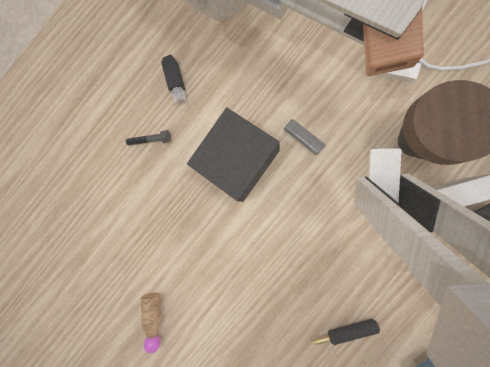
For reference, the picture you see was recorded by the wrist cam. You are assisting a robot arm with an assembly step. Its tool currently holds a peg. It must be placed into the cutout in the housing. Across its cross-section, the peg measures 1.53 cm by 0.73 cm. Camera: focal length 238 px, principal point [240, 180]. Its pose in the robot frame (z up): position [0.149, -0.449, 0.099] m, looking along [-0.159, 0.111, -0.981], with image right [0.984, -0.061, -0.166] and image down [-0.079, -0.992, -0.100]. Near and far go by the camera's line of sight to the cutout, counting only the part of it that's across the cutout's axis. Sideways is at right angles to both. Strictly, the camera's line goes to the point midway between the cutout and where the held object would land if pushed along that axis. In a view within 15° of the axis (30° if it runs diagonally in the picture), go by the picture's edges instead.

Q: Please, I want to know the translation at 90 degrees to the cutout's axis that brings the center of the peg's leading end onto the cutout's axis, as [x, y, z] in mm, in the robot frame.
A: [6.8, 0.5, -2.8]
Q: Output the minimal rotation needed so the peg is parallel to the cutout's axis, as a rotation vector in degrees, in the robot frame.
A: [1, -1, 6]
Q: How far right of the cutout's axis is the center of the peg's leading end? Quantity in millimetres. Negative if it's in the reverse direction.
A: -5.1
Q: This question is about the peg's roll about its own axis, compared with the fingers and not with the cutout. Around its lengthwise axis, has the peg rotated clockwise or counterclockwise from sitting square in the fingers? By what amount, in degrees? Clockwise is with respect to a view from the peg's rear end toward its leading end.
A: Counterclockwise, 19.4°
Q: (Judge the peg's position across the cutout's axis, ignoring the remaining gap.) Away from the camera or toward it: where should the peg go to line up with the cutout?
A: Away from it
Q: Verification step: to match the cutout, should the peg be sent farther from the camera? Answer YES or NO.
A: YES
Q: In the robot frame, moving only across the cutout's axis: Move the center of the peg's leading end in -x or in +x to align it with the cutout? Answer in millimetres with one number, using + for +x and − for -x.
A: 6.8
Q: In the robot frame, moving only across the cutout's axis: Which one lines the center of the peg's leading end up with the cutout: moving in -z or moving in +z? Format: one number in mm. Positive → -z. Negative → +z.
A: 2.8
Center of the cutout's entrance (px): [390, 67]
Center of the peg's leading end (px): [385, 149]
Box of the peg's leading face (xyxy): [371, 148, 400, 149]
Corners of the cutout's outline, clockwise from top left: [376, 68], [409, 61], [405, 66], [374, 73]
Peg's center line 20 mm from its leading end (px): [383, 182]
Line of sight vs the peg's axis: 86.1°
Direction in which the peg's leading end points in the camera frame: [0.02, -1.00, -0.06]
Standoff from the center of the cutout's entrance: 47.6 mm
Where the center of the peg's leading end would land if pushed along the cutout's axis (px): [380, 67]
